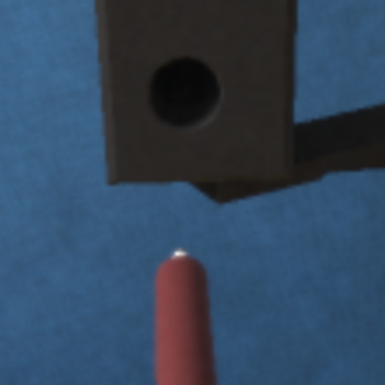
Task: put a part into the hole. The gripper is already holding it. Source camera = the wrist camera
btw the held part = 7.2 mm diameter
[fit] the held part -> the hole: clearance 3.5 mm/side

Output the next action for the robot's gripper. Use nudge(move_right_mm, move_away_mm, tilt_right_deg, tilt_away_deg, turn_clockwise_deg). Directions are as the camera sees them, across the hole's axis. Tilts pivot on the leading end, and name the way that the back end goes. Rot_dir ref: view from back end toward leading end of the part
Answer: nudge(0.7, -1.1, -1, 2, 0)
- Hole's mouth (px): [185, 94]
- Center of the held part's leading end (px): [180, 251]
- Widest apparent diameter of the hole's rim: 71 px
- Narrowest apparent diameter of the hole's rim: 69 px
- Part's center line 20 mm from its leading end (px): [183, 313]
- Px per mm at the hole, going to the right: 5.0
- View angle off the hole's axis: 18 deg
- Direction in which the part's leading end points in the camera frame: [0.00, -0.52, 0.85]
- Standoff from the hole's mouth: 67.9 mm
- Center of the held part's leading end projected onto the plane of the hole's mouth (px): [181, 100]
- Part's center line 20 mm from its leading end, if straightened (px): [180, 317]
